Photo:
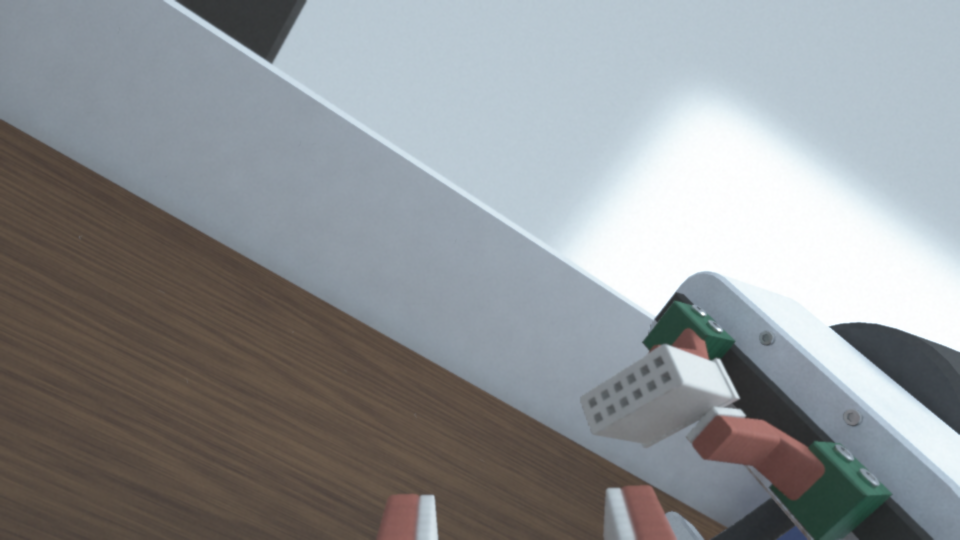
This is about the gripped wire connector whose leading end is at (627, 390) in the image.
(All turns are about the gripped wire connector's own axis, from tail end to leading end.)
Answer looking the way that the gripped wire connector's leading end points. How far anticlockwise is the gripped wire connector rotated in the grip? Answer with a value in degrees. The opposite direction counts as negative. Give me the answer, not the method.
17
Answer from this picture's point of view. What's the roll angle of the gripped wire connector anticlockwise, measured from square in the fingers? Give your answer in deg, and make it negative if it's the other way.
-17
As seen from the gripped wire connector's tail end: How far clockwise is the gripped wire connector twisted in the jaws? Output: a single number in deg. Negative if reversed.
-17
